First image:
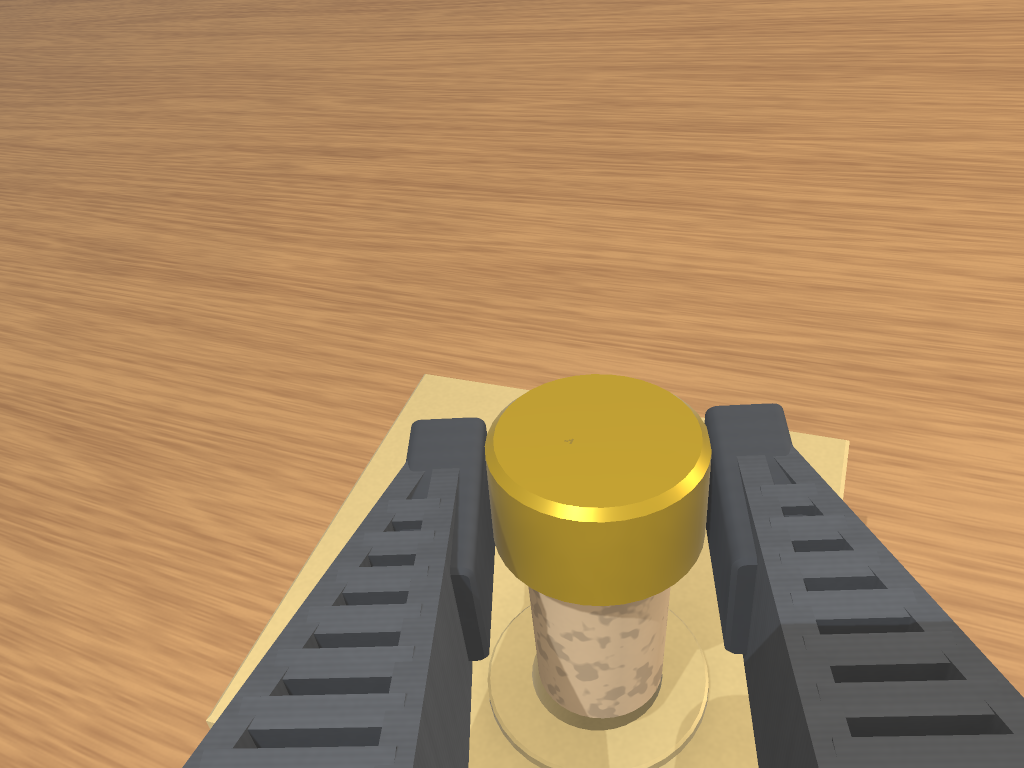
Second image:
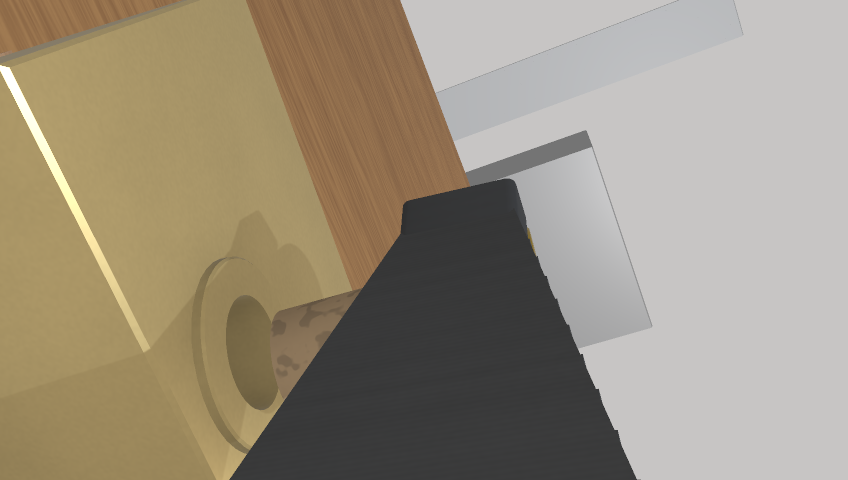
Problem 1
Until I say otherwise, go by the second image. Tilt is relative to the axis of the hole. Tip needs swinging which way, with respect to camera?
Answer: Away from the camera.
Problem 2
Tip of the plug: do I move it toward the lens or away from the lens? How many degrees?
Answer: Away from the lens, 3°
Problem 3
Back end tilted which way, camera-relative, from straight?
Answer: Away from the camera.
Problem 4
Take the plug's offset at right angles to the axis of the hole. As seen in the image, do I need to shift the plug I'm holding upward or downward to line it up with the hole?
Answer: upward
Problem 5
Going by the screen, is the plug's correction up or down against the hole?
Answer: The correction is up on the screen.
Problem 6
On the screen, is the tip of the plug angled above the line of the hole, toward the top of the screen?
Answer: No
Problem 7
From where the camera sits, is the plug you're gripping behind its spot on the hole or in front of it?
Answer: In front
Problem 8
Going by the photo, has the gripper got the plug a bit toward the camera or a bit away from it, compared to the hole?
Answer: A bit toward the camera, 2.0 mm.
